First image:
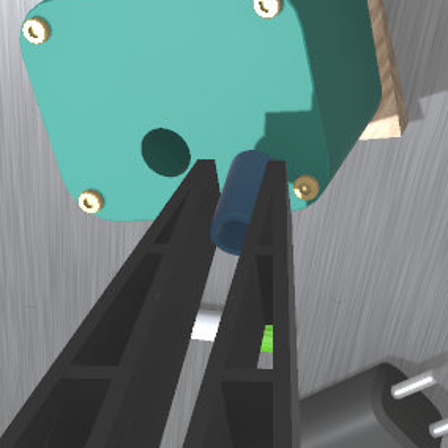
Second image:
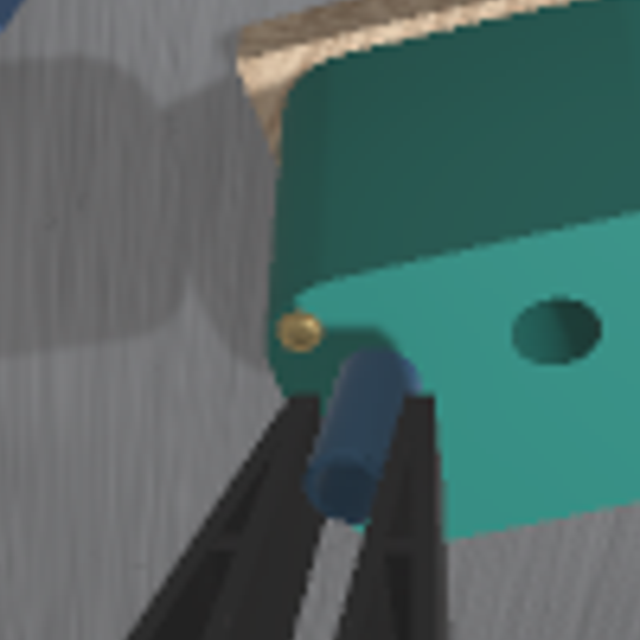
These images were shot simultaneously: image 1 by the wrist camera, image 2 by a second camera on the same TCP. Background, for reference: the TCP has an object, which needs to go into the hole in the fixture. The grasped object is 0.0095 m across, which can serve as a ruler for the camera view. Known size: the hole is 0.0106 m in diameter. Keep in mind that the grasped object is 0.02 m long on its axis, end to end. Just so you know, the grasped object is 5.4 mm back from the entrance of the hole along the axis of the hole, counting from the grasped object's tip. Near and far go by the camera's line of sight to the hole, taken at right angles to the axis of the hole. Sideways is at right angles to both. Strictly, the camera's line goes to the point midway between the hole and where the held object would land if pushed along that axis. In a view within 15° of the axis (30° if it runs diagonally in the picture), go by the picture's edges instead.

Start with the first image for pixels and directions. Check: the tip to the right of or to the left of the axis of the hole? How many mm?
Right, 15 mm
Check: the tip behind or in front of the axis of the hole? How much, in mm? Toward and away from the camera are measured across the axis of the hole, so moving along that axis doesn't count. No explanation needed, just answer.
In front, 15 mm
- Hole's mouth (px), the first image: [165, 152]
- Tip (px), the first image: [255, 170]
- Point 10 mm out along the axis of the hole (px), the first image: [144, 172]
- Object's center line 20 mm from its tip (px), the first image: [236, 235]
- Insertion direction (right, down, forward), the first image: [0.19, -0.44, 0.88]
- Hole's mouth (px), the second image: [556, 332]
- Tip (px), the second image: [379, 382]
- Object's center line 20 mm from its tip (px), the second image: [348, 489]
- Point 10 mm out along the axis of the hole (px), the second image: [564, 392]
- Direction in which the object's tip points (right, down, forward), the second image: [0.03, -0.61, 0.79]
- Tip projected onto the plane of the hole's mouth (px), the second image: [379, 350]
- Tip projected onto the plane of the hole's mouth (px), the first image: [264, 160]
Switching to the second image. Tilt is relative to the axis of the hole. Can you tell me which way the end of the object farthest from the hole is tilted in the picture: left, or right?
Left
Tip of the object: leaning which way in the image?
Right
